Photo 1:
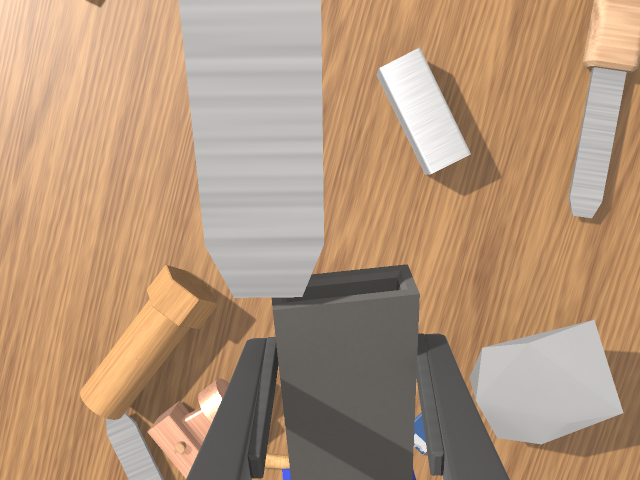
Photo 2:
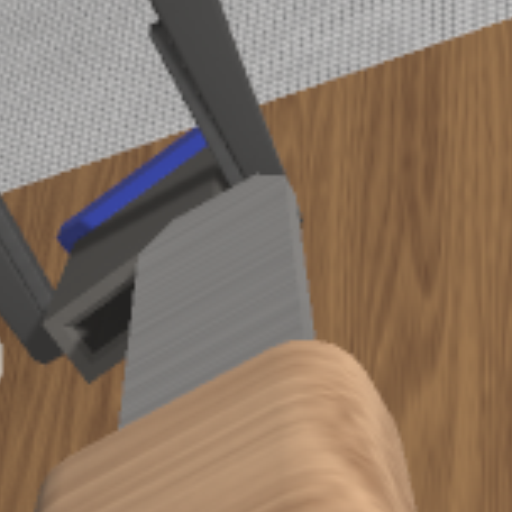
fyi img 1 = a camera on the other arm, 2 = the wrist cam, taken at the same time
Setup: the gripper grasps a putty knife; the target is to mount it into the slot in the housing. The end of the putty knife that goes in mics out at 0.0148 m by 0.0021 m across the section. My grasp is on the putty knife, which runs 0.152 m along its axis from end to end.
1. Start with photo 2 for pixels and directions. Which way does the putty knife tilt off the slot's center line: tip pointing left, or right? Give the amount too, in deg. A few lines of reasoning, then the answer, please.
Tip at (216, 202)
50 mm back along its center line: (217, 384)
If it were straight, that would be at (207, 322)
The difference has a component of 9.3 px right
At about 14.26 px/mm, that's 9.3 / 14.26 = 0.7 mm
Its back end leans asin(0.7 / 50) = 1° that way, so its tip points left
So: left, 1°
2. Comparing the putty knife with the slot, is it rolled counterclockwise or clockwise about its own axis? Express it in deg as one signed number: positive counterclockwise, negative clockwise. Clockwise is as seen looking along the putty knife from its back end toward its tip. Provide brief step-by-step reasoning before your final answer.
Across its tip, its midline runs from (174, 226) to (258, 179)
Matched to the slot, that would run from (177, 230) to (255, 174)
So it's rolled about 7° clockwise
So: -7
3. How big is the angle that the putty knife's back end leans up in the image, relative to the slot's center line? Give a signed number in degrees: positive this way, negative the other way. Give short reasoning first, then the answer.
Tip at (216, 202)
50 mm back along its center line: (217, 384)
If it were straight, that would be at (207, 322)
The difference has a component of 62.2 px down in the image
At about 13.92 px/mm, that's 62.2 / 13.92 = 4.5 mm
Its back end leans asin(4.5 / 50) = 5° that way, so its tip points up in the image
So: -5
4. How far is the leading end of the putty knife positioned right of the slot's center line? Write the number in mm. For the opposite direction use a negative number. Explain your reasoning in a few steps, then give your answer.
Tip at (216, 202), slot at (149, 293)
Gap along the axis ≈ 2.4 mm
Pushed straight in, it lands at (216, 198)
Its miss has a component of 67.1 px right
Scale that way ≈ 10.77 px/mm
Offset = 67.1 / 10.77 = 6.2 mm
So: +6.2
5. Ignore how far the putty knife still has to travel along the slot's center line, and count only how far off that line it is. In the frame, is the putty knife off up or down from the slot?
up
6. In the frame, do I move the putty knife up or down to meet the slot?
down
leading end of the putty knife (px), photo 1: (268, 295)
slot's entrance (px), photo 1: (343, 286)
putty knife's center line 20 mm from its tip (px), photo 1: (259, 149)
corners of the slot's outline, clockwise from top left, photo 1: (285, 285), (396, 273), (401, 286), (286, 299)
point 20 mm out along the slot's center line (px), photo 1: (338, 153)
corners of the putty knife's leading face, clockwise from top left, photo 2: (171, 221), (256, 174), (261, 184), (177, 230)
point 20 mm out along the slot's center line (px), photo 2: (140, 341)
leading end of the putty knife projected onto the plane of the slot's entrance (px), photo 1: (270, 309)
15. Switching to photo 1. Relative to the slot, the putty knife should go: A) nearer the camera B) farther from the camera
B
